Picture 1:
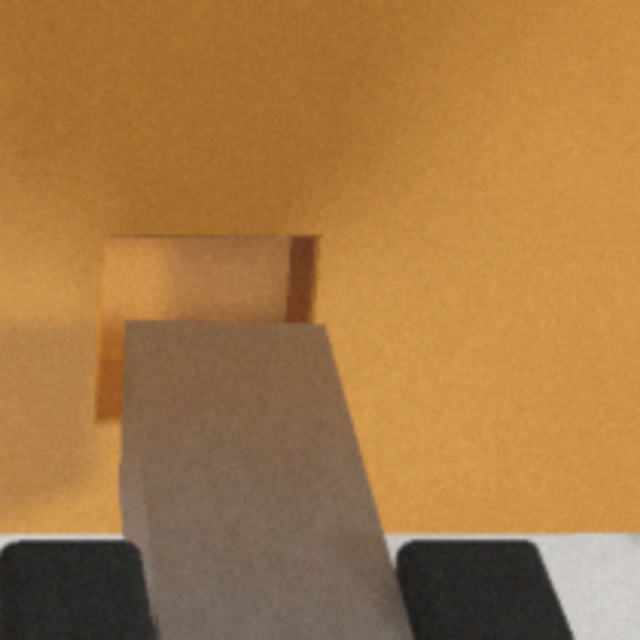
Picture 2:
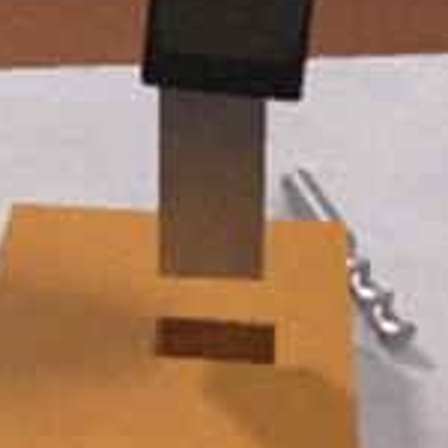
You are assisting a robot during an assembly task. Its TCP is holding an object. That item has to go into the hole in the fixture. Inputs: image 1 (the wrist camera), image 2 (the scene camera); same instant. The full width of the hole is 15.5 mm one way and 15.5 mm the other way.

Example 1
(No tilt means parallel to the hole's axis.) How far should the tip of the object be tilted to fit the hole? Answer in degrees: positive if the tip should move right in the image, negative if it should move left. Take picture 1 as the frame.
-2°

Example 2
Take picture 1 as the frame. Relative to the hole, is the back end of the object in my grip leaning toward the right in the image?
No

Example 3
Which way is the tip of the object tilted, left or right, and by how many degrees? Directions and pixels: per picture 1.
Right, 2 degrees

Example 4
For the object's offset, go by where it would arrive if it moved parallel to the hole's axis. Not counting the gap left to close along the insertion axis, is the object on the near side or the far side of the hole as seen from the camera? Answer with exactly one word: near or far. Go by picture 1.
near

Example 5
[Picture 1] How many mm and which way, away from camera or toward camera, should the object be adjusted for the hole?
1.1 mm away from the camera.

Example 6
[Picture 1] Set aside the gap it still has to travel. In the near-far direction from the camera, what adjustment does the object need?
Move it farther from the camera.

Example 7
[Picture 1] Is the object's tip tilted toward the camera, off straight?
No.
